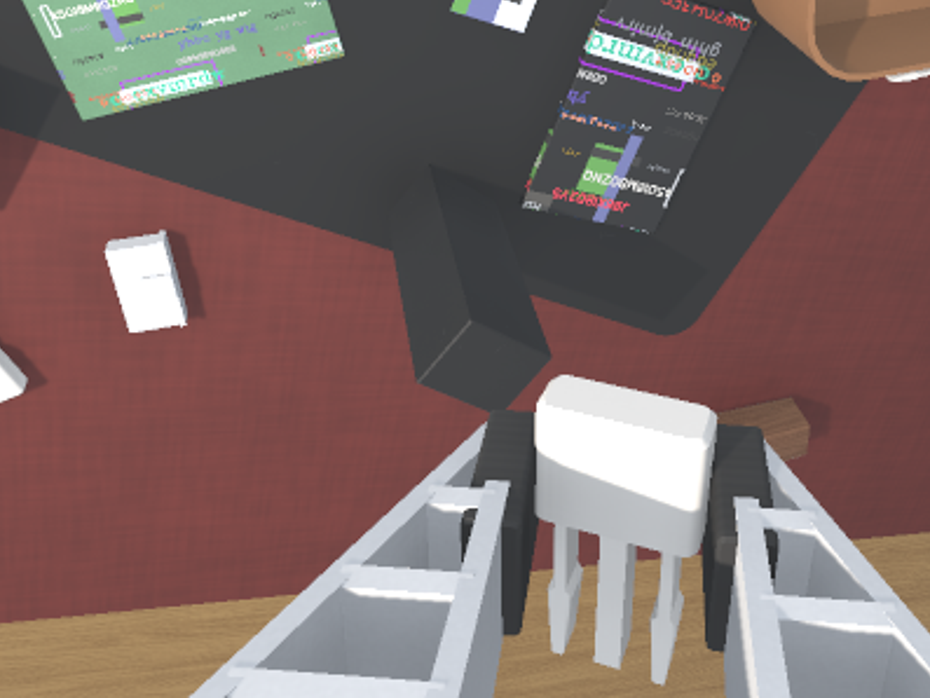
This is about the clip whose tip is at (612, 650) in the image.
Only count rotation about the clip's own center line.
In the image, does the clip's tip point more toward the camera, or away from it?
away
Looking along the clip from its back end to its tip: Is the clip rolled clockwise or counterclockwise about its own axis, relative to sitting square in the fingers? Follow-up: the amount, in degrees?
clockwise, 14°
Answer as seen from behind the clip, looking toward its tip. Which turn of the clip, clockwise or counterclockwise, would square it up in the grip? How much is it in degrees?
counterclockwise, 14°
